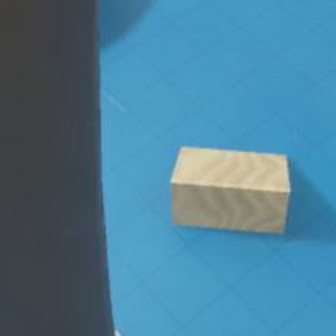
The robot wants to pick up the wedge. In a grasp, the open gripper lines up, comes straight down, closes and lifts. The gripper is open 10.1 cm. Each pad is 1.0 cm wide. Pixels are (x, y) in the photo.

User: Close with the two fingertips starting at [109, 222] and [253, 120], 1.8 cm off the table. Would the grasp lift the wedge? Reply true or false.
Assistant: false
